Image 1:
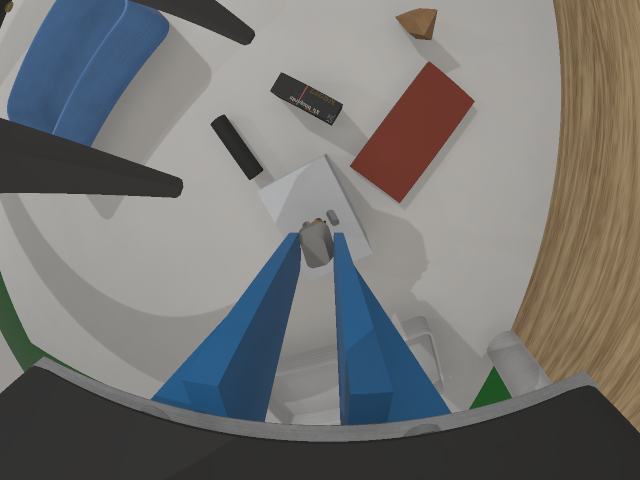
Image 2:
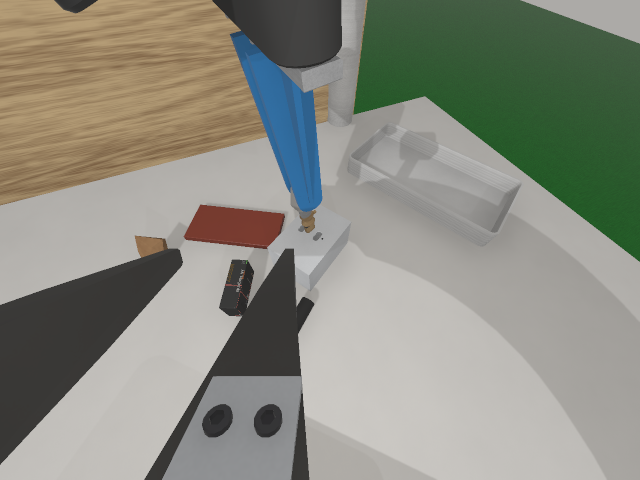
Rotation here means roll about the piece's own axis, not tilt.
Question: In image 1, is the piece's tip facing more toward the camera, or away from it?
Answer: away

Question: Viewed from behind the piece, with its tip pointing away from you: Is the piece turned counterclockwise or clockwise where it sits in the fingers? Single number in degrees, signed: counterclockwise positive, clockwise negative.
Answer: 16

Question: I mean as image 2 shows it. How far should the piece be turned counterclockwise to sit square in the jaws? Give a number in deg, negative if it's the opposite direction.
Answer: -16

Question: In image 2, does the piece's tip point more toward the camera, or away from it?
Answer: away

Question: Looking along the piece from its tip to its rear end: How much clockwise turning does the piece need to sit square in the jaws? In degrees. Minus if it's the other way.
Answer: -16
